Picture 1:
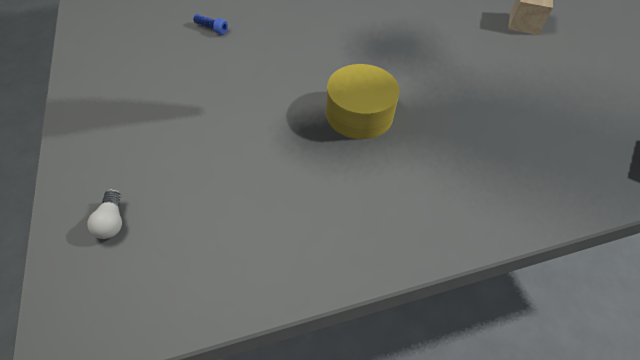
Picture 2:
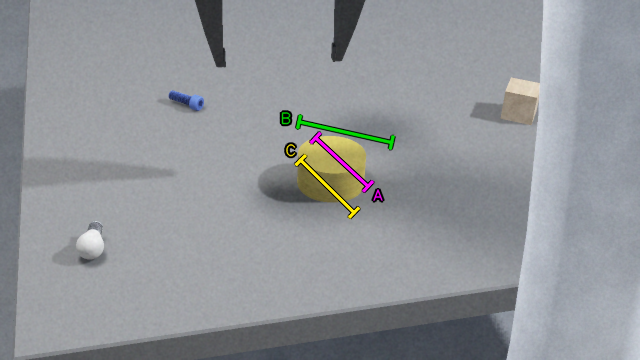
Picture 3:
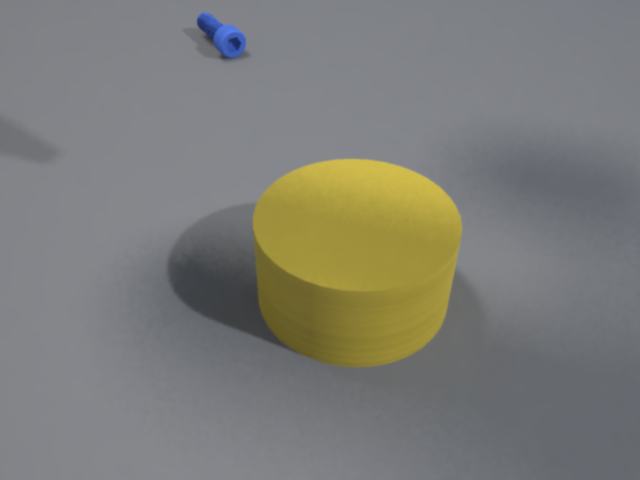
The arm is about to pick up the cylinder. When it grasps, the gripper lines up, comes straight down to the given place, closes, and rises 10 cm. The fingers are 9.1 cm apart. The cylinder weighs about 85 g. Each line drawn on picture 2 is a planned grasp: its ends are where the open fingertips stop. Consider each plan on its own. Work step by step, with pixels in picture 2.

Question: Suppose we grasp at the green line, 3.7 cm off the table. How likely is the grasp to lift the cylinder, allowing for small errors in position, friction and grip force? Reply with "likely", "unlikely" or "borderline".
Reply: Open fingertips: (299, 121) and (391, 142)
Way in: clear.
Between the pads: nothing. They close 0.5 cm short of it.
Answer: unlikely

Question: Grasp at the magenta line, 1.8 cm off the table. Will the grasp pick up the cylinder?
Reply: Open fingertips: (315, 137) and (368, 186)
Way in: clear.
The fingers overlap it by 1.4 cm from their tips.
Width at the pads: 5.8 cm
Once gripped, the pads press on it about 15° from head-on.
Weight: about 85 g
Center of mass: (331, 168), 1.2 cm horizontally from the middle of where it's gripped
The pads can hold that.
Answer: Yes.
